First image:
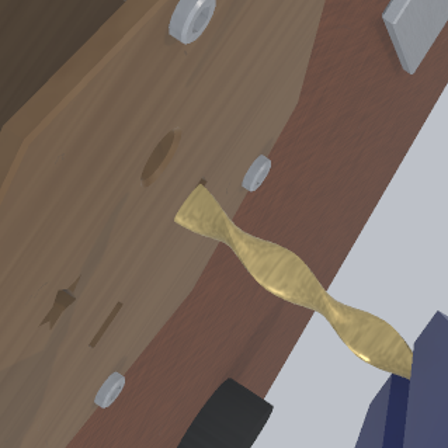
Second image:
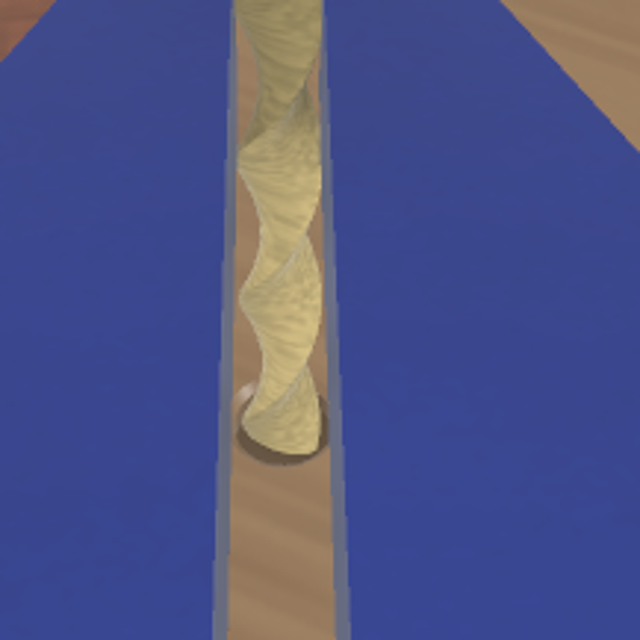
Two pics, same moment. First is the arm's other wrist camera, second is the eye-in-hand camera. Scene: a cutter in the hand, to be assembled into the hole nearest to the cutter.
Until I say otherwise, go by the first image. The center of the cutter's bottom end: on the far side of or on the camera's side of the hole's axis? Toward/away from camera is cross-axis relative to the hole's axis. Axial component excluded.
Camera's side

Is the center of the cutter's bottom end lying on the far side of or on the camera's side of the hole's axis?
Camera's side

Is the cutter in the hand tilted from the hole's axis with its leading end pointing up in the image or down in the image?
Up

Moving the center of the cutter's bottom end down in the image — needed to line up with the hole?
No

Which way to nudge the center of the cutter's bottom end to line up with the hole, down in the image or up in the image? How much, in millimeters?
Up, 2 mm

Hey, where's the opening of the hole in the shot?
(161, 157)

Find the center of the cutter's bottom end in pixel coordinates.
(187, 202)

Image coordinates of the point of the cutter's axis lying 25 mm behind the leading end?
(379, 344)

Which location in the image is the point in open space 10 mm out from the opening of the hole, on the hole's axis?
(238, 209)

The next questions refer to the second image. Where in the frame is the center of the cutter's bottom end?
(280, 436)

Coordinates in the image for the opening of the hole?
(284, 419)

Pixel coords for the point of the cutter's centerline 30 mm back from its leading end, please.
(278, 108)

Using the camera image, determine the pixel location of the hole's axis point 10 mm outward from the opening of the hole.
(276, 323)

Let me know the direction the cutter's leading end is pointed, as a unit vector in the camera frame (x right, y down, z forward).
[-0.01, 0.66, 0.75]

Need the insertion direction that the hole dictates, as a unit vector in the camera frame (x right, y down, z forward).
[0.03, 0.68, 0.73]

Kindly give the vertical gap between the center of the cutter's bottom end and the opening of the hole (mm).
6 mm

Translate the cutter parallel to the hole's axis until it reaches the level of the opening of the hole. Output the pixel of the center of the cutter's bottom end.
(285, 494)

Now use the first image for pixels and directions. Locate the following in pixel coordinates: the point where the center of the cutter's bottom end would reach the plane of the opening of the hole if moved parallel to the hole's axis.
(136, 168)

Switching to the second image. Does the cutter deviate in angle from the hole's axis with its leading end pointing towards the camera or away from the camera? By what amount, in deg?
Away, 1°

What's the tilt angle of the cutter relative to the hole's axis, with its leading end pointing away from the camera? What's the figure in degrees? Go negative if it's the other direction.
1
